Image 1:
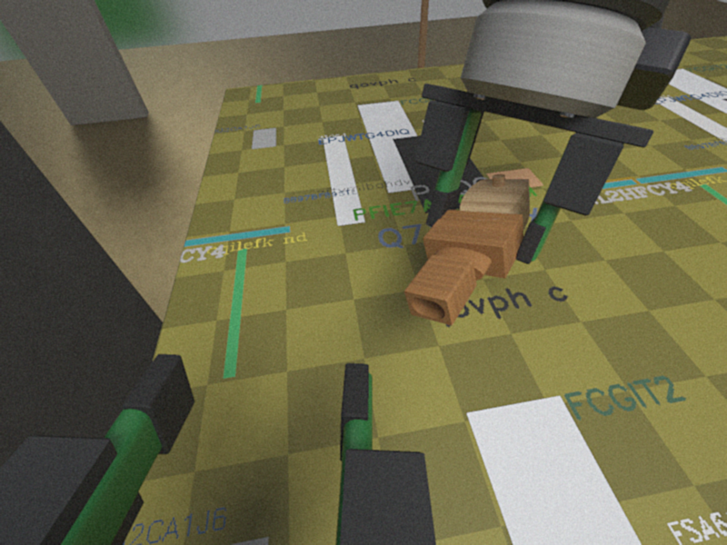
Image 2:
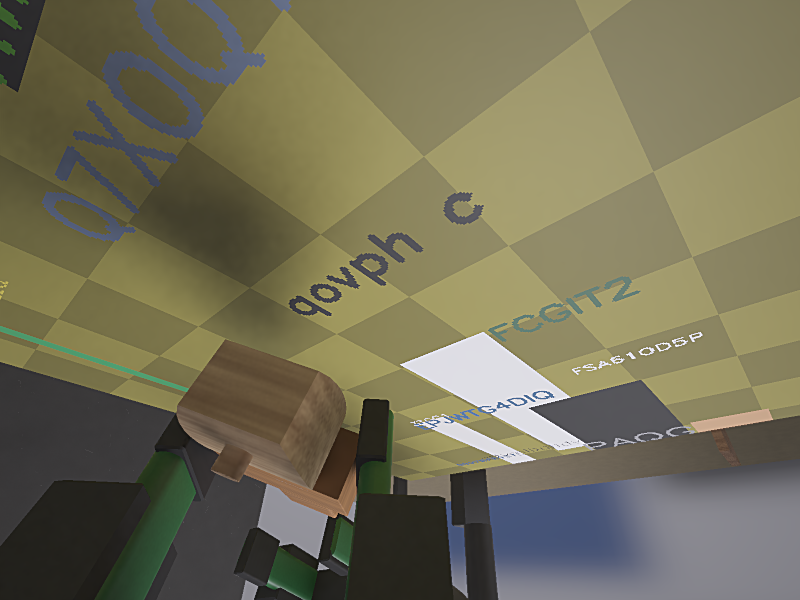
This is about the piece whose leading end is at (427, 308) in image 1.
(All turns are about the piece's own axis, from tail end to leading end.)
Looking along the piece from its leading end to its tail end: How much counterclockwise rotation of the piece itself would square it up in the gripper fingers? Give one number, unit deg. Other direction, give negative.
-18
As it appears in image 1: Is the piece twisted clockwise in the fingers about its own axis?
no
